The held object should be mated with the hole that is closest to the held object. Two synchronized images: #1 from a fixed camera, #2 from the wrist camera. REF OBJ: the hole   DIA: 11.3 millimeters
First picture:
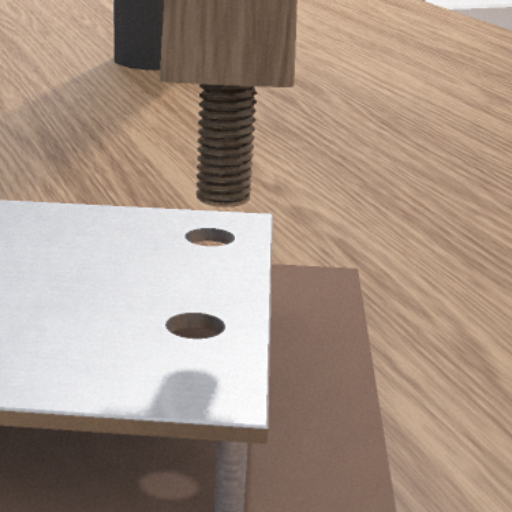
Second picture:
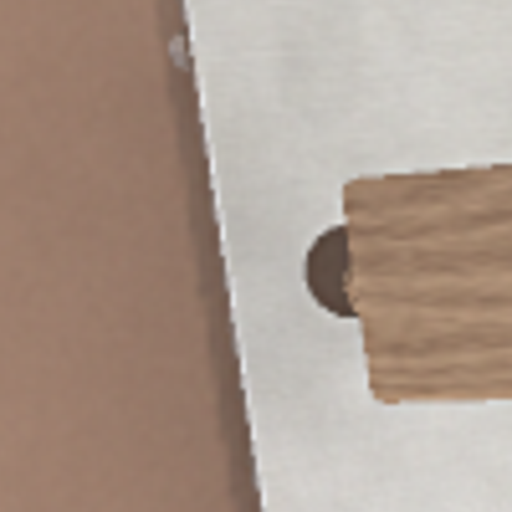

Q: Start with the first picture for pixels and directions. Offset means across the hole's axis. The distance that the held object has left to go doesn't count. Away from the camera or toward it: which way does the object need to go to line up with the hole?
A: toward
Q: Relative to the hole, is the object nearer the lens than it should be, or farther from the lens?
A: Farther
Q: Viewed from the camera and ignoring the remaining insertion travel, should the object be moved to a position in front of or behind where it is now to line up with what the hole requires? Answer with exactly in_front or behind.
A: in_front
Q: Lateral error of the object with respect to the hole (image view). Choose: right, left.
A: Right
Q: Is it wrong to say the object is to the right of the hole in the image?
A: No
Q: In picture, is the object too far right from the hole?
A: Yes
